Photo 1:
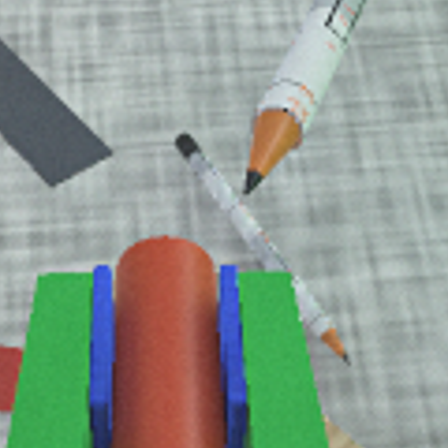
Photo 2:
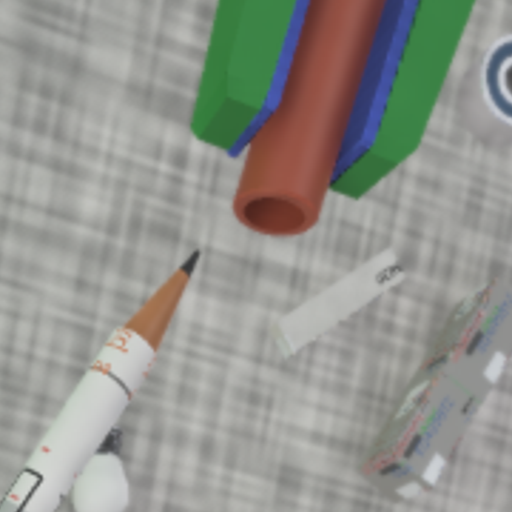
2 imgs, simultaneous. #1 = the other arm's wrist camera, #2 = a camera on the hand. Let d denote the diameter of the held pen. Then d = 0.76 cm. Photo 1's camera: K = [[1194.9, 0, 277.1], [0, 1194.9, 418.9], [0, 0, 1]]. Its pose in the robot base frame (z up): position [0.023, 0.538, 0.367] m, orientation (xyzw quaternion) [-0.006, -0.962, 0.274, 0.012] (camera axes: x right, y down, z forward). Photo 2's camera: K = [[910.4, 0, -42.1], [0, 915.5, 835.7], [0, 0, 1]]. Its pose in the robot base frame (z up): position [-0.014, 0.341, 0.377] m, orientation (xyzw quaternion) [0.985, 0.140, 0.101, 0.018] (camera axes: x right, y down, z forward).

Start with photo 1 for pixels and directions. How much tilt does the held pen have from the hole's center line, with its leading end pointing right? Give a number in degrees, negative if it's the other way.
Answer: -20

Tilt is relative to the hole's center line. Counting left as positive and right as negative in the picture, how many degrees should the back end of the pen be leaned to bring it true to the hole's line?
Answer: 20°

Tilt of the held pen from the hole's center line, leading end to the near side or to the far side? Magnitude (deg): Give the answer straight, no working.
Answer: near side, 1°

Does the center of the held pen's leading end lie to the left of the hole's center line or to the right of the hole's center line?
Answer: right

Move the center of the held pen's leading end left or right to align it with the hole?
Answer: left

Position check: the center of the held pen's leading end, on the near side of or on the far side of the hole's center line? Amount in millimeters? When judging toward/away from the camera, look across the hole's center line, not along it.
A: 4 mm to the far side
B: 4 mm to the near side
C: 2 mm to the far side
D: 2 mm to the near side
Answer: B

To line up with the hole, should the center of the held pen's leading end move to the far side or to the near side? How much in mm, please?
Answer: far side, 4 mm
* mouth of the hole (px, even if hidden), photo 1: [165, 273]
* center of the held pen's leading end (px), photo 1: [246, 193]
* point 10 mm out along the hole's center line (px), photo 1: [164, 224]
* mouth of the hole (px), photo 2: [273, 215]
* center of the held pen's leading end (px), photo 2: [198, 251]
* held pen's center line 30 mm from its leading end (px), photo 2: [77, 433]
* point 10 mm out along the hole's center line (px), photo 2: [252, 286]
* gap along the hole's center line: 10 mm
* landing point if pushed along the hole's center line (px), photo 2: [220, 174]
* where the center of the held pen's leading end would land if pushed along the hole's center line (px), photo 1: [250, 242]

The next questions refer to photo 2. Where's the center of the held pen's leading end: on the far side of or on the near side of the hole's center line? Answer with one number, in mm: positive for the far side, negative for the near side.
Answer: -8

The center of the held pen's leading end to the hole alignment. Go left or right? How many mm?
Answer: right, 9 mm

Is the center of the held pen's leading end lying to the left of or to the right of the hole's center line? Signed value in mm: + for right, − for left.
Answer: -9
